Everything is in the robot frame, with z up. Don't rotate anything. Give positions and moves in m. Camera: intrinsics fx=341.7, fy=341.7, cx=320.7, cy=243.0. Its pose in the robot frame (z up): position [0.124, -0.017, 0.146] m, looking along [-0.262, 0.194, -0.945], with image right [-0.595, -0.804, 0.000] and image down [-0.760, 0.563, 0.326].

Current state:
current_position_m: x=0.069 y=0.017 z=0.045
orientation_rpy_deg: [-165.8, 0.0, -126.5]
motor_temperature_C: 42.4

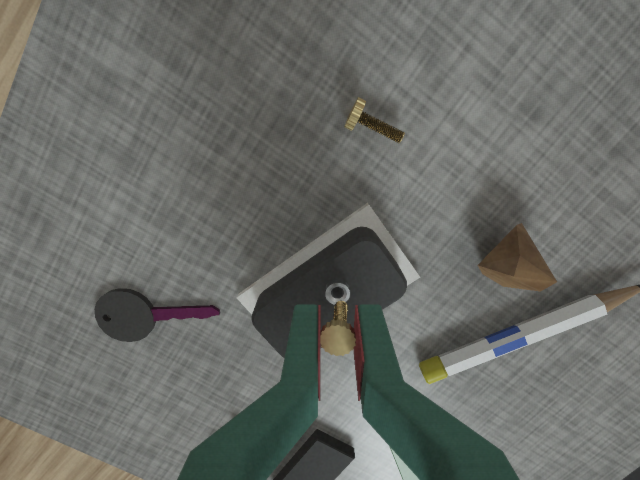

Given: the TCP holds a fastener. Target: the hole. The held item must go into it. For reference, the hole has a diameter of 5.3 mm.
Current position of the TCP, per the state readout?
x=0.069 y=0.017 z=0.045
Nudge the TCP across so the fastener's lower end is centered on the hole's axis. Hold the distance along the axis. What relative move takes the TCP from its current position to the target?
x=0.002 y=0.000 z=0.000
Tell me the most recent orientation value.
[-165.8, 0.0, -126.5]
